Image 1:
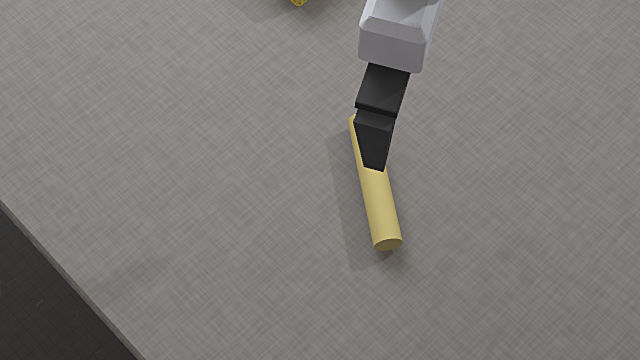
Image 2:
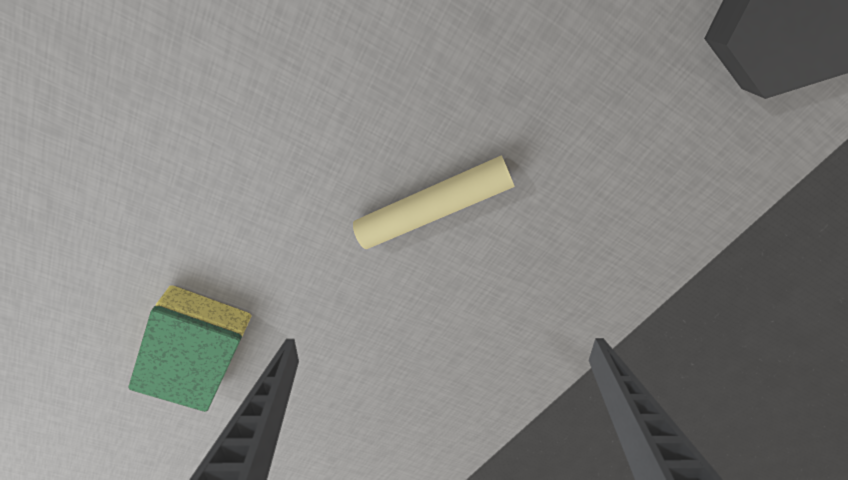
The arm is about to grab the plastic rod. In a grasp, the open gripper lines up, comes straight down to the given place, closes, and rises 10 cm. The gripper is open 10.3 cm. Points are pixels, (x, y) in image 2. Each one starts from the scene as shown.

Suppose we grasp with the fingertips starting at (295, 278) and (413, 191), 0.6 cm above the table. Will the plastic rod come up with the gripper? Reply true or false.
false

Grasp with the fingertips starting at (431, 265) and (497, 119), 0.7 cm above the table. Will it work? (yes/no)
yes

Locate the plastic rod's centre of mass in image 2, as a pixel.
(431, 204)
